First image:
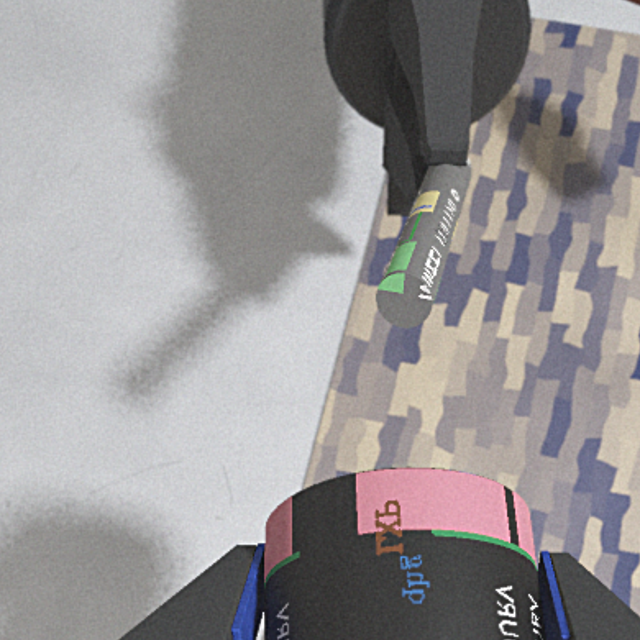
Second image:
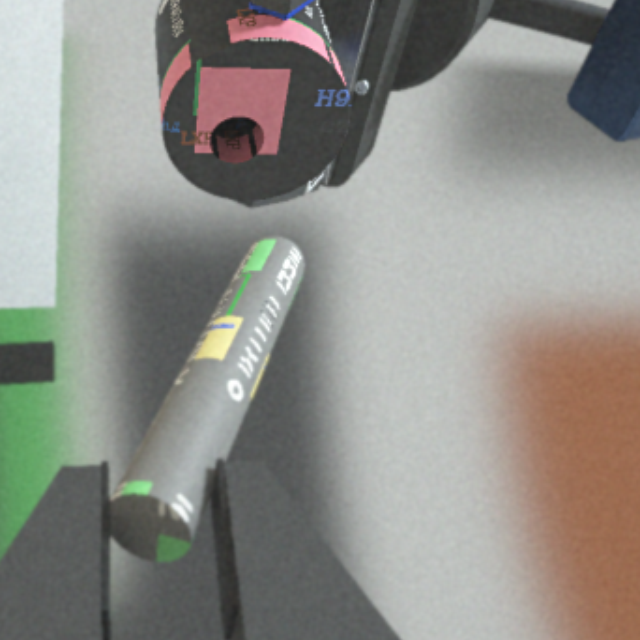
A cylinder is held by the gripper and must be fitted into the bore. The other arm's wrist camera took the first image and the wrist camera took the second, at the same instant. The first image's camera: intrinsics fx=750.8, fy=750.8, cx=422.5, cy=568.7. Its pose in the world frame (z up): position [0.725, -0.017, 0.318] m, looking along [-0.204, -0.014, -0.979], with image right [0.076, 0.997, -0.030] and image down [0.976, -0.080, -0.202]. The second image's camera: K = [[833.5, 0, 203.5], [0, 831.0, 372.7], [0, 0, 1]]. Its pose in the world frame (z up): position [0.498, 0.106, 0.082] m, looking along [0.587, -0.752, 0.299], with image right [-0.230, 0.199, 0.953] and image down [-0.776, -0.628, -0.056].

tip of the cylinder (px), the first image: [404, 301]
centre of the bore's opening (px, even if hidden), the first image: [376, 540]
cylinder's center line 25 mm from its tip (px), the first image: [420, 256]
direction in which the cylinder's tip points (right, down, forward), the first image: [-0.15, 0.71, -0.69]
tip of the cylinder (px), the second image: [275, 263]
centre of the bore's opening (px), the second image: [236, 140]
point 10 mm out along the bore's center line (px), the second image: [240, 161]
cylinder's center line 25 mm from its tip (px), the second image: [249, 316]
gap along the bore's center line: 61 mm
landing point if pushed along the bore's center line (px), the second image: [246, 111]
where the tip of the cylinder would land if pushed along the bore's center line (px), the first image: [421, 535]

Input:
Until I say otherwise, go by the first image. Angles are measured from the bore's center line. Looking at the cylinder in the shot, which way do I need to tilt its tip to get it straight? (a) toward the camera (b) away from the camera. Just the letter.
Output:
b

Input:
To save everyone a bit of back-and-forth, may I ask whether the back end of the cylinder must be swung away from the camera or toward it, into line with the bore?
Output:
Toward

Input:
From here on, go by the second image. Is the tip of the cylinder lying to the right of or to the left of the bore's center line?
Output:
right

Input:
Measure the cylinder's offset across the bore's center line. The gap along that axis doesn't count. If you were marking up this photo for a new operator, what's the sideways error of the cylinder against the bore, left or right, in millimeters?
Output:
Right, 4 mm
